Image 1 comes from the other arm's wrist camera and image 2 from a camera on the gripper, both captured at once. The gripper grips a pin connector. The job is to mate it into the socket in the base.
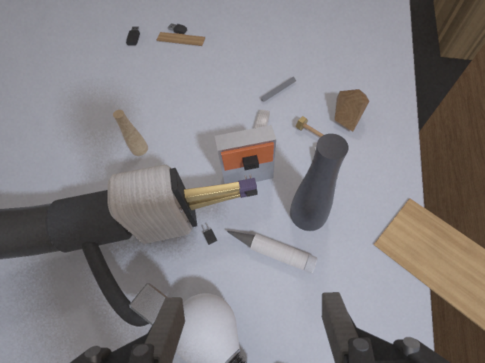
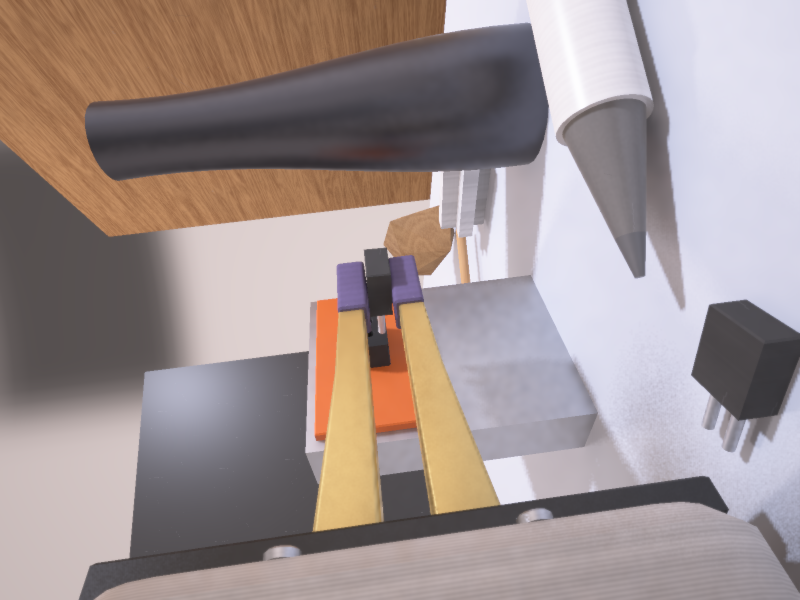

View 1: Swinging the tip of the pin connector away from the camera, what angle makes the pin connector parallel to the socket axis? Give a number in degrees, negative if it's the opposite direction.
2
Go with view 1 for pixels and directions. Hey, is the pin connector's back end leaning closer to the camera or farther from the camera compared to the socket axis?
Farther
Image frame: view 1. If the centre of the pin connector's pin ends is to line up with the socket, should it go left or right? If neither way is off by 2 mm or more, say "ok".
Right
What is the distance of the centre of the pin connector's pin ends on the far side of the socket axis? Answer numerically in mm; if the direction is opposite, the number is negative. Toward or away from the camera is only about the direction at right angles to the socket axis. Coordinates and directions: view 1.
3.5
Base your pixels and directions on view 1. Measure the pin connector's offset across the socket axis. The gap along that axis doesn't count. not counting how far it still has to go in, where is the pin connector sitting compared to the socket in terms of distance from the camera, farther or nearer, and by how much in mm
farther, 3.5 mm
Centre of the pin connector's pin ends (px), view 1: [247, 174]
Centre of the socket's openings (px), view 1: [251, 166]
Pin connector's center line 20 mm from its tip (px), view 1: [251, 191]
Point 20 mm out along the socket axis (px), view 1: [255, 183]
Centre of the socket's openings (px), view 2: [368, 327]
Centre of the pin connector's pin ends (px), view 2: [381, 324]
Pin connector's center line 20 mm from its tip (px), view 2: [377, 271]
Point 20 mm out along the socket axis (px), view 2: [360, 277]
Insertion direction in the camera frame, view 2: [0.06, 0.72, 0.69]
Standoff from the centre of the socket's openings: 6.5 mm
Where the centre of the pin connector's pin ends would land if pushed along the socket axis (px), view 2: [383, 339]
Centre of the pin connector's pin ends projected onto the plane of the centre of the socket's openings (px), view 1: [246, 169]
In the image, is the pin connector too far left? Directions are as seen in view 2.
No
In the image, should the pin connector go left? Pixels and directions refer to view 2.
Yes
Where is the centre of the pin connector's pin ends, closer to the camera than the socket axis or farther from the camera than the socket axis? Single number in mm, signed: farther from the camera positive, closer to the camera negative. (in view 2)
-6.0
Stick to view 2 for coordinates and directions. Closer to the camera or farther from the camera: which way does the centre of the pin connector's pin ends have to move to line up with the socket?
Farther
